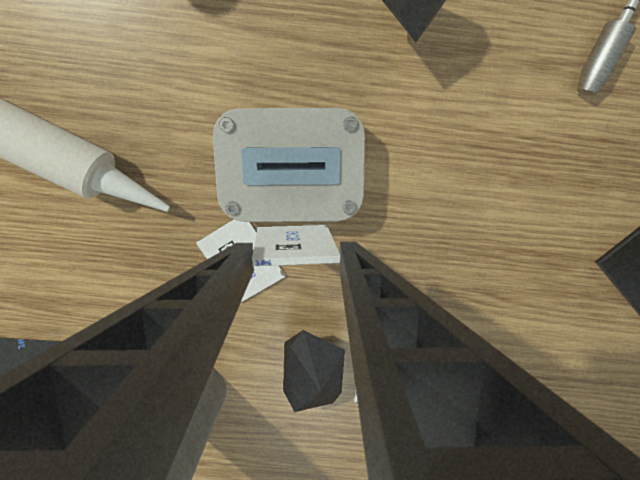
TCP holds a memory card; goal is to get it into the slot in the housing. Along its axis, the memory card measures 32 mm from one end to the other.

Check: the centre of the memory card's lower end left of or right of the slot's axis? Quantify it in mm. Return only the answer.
Right, 0.7 mm
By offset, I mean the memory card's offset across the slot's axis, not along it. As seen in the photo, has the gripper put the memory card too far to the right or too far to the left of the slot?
It has put it too far to the right.
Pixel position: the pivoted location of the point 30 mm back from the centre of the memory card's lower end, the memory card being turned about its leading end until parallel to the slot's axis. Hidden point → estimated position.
(285, 253)
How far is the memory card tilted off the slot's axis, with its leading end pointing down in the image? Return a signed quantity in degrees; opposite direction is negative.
-2.8
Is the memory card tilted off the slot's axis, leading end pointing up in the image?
Yes
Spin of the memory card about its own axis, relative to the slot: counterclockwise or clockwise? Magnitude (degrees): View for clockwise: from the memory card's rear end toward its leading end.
0.0 deg
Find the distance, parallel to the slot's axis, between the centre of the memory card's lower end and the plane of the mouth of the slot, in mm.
Unclear from nearly end-on: probably 5 to 21 mm. A side view would help.
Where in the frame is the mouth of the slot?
(291, 166)
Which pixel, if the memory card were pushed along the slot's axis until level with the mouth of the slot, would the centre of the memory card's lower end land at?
(294, 222)
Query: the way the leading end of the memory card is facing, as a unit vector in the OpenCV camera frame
[-0.10, -0.30, 0.95]
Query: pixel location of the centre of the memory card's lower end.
(292, 228)
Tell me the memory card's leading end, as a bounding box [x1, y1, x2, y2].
[257, 224, 326, 232]
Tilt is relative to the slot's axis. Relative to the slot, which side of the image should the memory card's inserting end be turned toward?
Right
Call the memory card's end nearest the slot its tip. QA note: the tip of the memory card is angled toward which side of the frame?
Left
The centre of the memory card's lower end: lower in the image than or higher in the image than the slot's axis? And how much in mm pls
Lower, 20.8 mm
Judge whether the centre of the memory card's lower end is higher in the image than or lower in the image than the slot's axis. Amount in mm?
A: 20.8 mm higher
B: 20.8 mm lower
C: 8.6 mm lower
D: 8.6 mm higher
B
